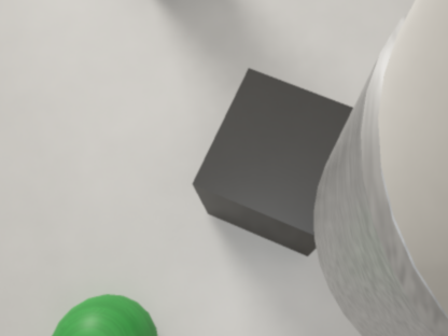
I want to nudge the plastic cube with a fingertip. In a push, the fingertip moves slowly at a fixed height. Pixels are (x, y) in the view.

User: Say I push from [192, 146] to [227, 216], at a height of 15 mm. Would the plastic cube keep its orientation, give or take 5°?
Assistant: No.
